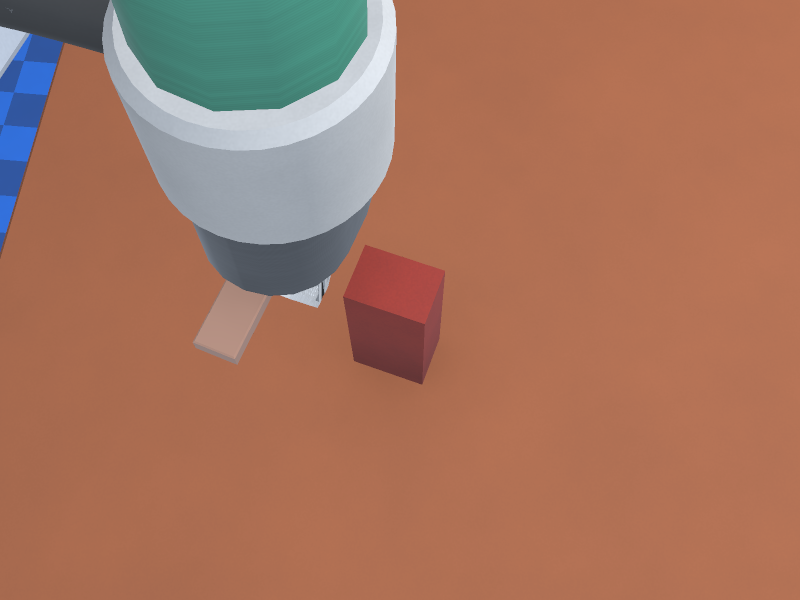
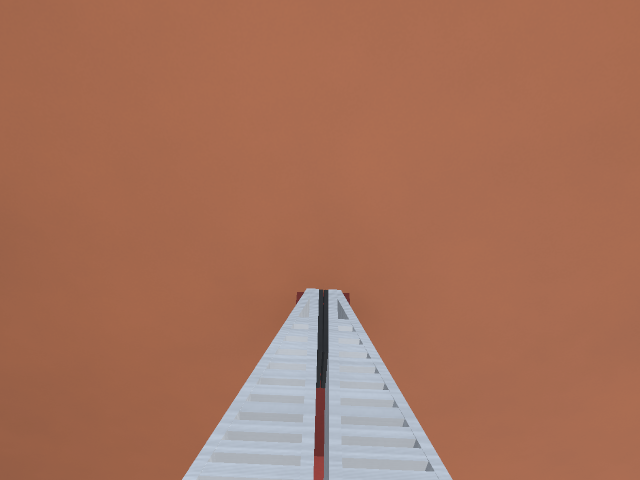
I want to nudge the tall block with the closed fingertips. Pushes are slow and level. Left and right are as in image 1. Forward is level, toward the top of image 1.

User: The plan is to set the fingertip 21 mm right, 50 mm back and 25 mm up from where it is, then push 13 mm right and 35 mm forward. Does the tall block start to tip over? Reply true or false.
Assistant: true
